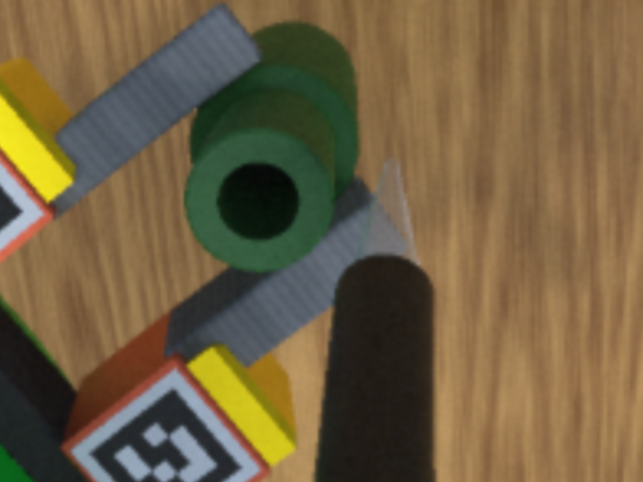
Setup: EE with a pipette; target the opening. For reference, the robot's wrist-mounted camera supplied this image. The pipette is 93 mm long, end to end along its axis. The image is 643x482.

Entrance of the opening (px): [258, 201]
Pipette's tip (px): [391, 163]
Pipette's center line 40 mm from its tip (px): [378, 414]
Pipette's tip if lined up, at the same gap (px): [258, 202]
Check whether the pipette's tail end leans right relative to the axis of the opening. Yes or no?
No
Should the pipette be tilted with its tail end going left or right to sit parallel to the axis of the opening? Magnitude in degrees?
Right, 3°
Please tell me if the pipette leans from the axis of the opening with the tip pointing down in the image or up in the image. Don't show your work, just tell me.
Up
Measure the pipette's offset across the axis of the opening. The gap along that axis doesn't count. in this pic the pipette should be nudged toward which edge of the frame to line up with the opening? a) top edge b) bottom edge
b
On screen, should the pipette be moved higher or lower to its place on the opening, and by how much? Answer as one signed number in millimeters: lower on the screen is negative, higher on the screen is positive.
-4 mm
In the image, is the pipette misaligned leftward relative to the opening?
No
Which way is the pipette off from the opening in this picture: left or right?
right
